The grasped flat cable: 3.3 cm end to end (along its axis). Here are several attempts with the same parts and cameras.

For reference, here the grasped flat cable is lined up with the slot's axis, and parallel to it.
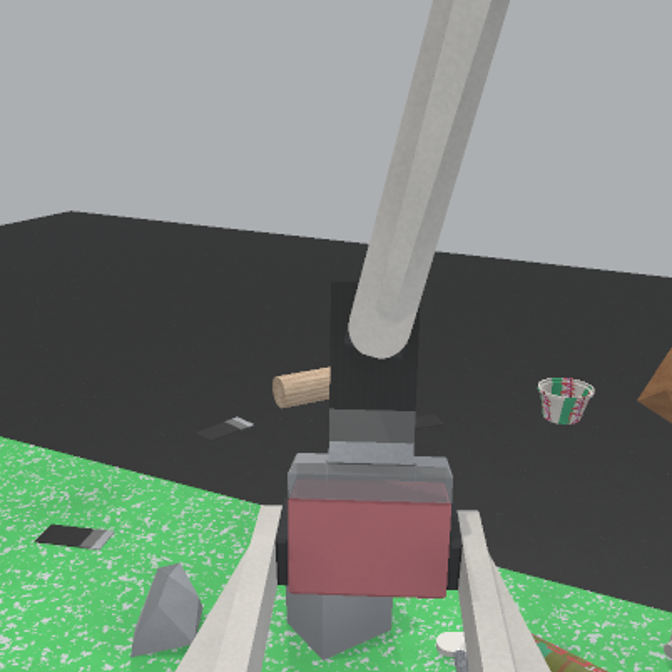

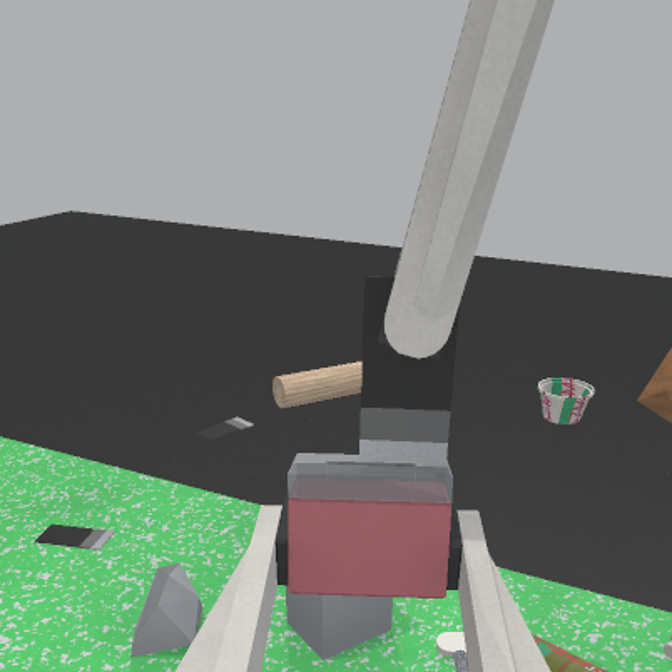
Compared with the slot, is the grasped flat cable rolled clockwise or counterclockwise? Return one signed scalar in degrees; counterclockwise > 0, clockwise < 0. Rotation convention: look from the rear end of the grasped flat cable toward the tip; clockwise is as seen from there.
0
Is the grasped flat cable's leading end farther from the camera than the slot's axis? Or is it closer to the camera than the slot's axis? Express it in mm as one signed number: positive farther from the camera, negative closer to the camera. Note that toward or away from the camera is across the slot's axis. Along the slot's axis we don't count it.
-4
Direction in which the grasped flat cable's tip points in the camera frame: [-0.03, 0.90, 0.43]

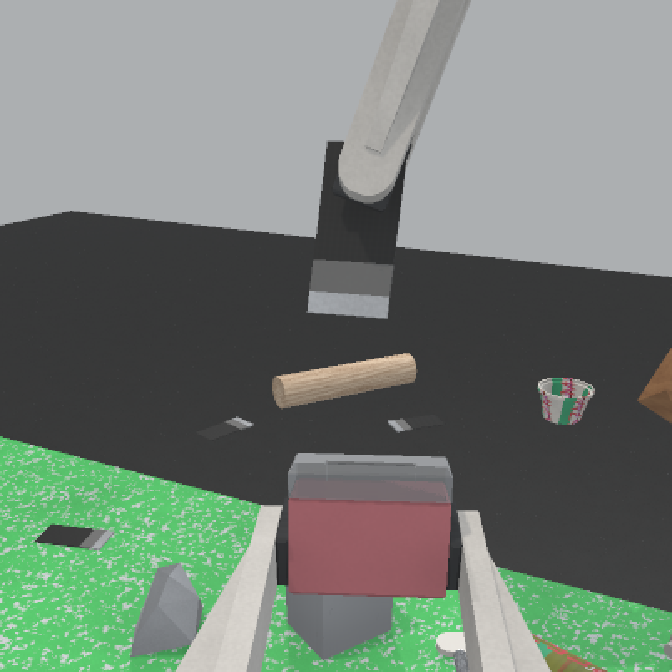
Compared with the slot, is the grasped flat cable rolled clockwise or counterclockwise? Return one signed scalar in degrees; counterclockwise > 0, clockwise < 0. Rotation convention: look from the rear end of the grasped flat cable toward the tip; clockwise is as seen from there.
-12
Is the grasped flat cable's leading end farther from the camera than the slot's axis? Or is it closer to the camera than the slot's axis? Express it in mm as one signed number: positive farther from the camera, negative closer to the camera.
12
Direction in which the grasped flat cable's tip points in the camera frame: [-0.12, 0.99, 0.05]
